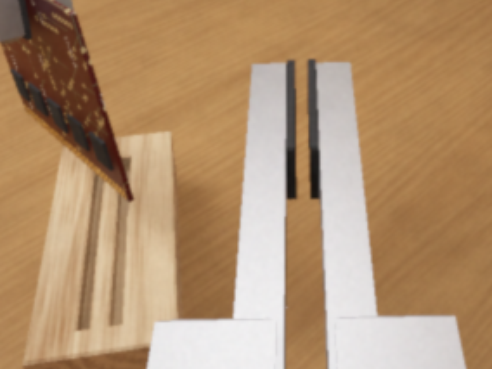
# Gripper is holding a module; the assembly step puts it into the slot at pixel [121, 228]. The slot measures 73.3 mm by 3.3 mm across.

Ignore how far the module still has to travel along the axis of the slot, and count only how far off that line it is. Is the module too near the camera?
No

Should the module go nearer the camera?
Yes

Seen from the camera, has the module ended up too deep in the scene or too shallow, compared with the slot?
Too deep

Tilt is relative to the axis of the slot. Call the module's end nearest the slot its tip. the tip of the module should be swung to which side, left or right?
left

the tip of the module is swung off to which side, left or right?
right

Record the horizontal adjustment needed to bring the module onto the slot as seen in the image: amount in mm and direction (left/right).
9 mm right

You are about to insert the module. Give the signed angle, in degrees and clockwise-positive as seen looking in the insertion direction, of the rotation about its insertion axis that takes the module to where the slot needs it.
+32°

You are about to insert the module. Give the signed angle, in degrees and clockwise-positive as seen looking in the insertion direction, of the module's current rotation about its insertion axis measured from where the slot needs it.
-32°
